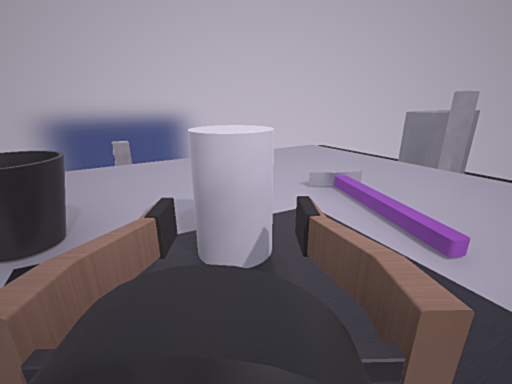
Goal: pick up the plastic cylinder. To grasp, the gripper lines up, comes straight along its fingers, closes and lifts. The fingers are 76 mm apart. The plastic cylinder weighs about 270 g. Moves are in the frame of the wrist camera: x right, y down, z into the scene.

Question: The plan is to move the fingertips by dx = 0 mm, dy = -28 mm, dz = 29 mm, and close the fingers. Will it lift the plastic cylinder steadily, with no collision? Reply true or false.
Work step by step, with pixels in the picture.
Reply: Open fingertips: [187, 174] and [289, 174]
Their height above the table: 67 mm
Way in: clear.
The fingers overlap it by 23 mm from their tips.
Width at the pads: 58 mm
Once gripped, the pads press on it about 20° from head-on.
Weight: about 270 g
Center of mass: [233, 192]
The pads can hold that.
Answer: true

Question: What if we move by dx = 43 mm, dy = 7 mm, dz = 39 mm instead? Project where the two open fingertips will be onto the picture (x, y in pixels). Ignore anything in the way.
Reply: [246, 220] and [343, 219]

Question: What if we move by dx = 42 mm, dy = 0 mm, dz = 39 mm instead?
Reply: [245, 211] and [341, 210]

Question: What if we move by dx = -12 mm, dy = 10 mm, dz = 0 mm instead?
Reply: [157, 233] and [276, 231]
